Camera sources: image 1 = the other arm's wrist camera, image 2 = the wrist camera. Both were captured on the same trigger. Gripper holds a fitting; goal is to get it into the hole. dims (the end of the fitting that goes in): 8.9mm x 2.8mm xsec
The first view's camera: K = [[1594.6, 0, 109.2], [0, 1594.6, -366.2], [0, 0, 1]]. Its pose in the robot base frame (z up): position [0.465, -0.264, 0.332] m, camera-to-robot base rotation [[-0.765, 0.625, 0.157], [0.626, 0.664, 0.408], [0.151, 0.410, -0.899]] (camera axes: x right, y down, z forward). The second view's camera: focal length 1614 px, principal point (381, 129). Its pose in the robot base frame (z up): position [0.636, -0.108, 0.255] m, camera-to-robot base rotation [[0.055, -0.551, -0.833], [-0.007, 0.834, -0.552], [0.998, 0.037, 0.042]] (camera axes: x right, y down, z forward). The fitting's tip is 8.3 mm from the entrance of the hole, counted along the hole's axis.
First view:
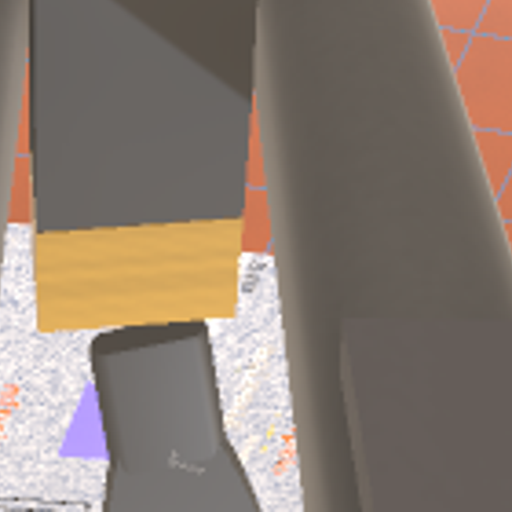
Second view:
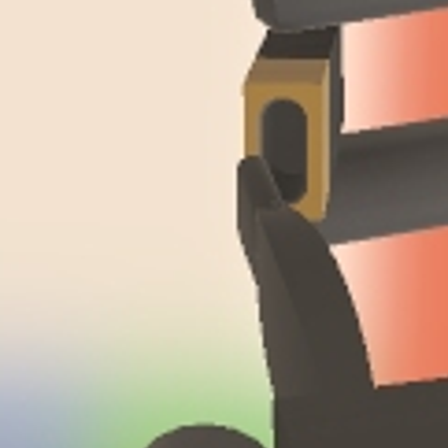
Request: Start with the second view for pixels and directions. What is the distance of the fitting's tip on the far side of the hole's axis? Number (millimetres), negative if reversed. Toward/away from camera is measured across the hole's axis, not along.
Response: 2.2

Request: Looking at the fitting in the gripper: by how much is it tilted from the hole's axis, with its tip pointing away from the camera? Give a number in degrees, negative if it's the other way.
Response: -3

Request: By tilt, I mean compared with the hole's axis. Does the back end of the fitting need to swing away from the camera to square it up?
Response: No

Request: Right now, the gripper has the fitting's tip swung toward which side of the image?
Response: Left

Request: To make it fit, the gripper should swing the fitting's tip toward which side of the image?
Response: Right
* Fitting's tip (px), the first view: (147, 334)
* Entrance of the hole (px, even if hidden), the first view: (131, 280)
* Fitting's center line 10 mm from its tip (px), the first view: (168, 452)
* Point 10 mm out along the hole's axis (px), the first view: (128, 376)
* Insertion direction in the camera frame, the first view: [0.01, -0.88, -0.47]
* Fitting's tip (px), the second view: (251, 198)
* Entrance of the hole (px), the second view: (283, 152)
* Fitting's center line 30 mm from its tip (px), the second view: (325, 385)
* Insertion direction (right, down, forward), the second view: [0.04, -0.29, 0.96]
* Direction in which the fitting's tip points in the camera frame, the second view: [-0.25, -0.41, 0.88]
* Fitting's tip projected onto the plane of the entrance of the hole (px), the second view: (262, 169)
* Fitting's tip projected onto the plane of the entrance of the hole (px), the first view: (150, 254)

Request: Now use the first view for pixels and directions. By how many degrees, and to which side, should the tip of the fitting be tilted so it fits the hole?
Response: 11° to the right
